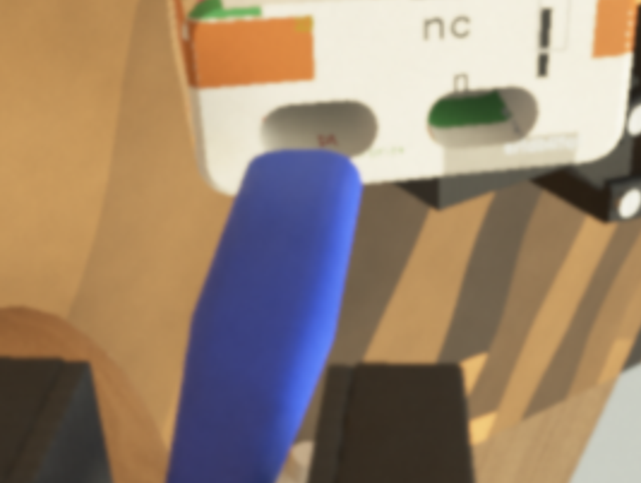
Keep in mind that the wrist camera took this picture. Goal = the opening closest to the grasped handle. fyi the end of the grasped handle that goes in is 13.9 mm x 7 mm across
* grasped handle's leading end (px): (307, 165)
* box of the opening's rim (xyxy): [259, 99, 378, 164]
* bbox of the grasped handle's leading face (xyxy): [272, 148, 341, 181]
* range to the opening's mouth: 17.1 cm
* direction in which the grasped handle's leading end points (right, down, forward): [0.00, -0.59, 0.81]
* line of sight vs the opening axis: 28 deg
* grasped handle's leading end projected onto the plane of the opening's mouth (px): (296, 134)
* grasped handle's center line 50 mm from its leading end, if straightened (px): (392, 422)
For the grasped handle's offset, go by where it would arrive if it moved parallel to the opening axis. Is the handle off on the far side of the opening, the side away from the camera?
No
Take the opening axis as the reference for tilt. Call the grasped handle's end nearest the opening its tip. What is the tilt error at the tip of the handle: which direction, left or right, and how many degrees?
Right, 14°
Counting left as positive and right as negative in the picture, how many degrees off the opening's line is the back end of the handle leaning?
14°
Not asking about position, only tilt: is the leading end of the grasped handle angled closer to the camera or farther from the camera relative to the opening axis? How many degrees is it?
farther, 8 deg
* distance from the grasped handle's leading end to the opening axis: 3 mm
